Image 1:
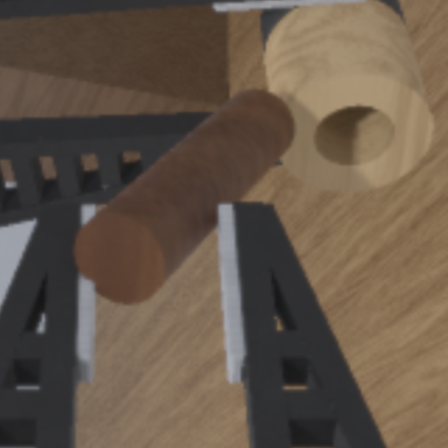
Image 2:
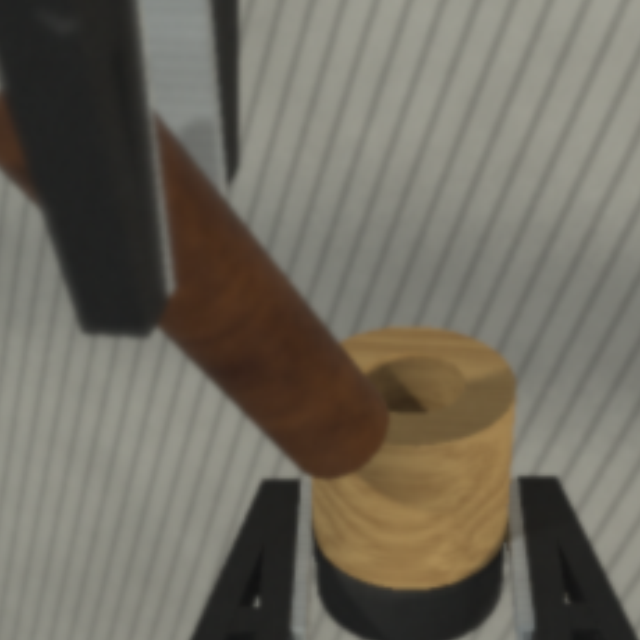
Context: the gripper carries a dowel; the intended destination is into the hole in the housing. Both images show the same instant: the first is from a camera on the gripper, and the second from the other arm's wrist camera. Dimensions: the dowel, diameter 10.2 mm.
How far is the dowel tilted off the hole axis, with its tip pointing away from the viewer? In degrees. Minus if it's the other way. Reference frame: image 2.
23
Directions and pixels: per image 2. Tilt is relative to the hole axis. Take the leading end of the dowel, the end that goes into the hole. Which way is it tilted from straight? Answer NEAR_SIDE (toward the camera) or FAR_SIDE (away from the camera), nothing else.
FAR_SIDE
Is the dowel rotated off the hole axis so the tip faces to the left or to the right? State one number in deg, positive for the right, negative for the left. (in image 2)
23
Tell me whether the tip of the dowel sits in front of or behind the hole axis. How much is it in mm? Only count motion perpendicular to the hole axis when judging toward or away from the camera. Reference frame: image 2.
in front, 12.9 mm
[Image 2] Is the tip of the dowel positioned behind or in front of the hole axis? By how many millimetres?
in front, 12.9 mm
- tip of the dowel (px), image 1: (258, 125)
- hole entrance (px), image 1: (354, 136)
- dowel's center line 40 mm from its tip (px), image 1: (137, 241)
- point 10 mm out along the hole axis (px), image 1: (364, 186)
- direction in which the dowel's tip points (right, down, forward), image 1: [0.44, -0.30, 0.85]
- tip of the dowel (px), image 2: (338, 429)
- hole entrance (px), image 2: (411, 381)
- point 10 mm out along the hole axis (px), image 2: (412, 298)
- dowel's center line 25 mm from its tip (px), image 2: (202, 277)
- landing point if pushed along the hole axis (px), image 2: (339, 460)
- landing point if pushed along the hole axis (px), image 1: (256, 107)
